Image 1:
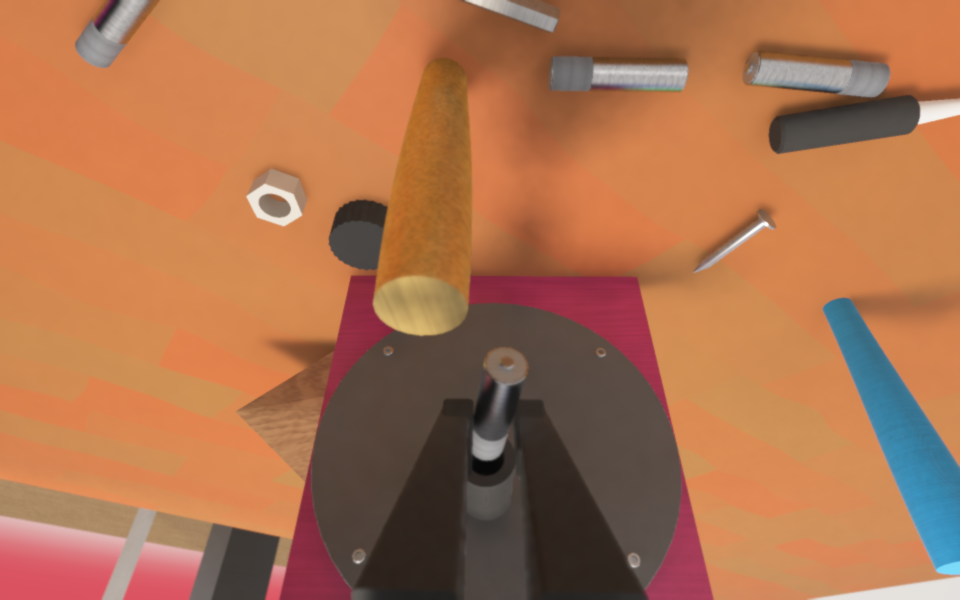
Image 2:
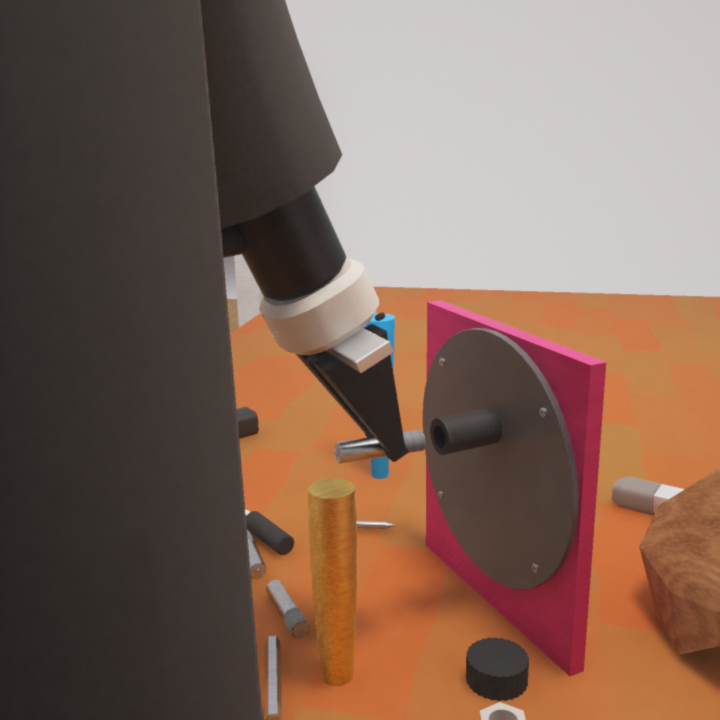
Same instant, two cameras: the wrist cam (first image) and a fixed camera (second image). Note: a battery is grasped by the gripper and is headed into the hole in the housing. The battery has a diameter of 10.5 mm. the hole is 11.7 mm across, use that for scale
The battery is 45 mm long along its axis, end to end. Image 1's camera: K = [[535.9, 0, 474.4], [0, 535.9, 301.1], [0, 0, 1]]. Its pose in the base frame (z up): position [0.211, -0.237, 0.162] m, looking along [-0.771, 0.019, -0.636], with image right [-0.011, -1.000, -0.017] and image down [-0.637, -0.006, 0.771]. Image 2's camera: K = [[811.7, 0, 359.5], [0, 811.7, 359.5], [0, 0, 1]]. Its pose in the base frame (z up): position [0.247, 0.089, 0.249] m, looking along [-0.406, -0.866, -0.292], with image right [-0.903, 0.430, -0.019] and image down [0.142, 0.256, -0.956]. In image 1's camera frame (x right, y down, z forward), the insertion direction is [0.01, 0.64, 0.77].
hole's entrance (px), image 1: (485, 457)
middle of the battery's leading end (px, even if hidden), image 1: (486, 443)
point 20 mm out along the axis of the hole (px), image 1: (486, 428)
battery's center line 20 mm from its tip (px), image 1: (494, 412)
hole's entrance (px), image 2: (439, 436)
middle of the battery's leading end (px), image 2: (421, 440)
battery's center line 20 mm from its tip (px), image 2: (384, 445)
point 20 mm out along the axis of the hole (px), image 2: (404, 444)
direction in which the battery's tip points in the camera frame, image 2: [0.94, -0.11, 0.32]
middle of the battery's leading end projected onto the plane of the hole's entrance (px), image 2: (439, 436)
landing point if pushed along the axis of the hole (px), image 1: (485, 458)

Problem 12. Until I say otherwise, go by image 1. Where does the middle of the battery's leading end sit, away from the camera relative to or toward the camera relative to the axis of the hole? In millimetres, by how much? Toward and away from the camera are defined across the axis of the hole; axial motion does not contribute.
0 mm

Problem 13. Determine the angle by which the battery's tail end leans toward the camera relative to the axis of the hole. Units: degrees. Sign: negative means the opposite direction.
0.3
